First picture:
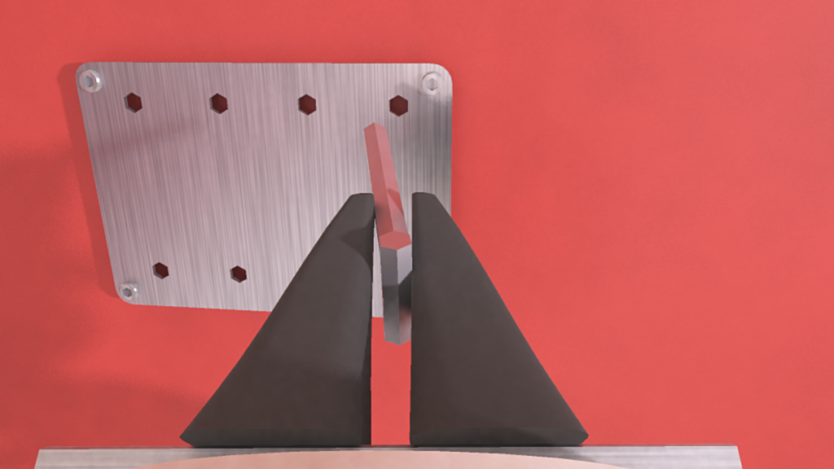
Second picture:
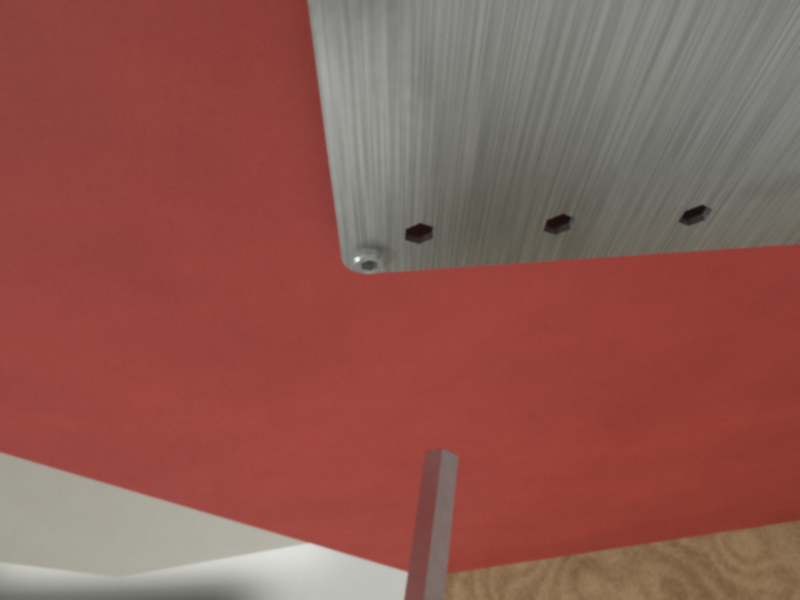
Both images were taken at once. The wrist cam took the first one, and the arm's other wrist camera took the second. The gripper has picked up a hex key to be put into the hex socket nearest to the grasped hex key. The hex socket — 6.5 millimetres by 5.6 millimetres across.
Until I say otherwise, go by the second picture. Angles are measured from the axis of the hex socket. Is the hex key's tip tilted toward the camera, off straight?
No.
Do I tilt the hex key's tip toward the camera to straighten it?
Yes.
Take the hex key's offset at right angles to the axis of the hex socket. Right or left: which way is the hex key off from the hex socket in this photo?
It's off to the left.
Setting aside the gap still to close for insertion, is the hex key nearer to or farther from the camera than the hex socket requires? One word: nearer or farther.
farther
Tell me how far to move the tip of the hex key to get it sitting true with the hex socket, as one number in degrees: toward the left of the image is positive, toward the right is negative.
13°
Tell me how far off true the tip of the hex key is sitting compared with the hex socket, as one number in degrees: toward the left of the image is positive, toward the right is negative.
-13°
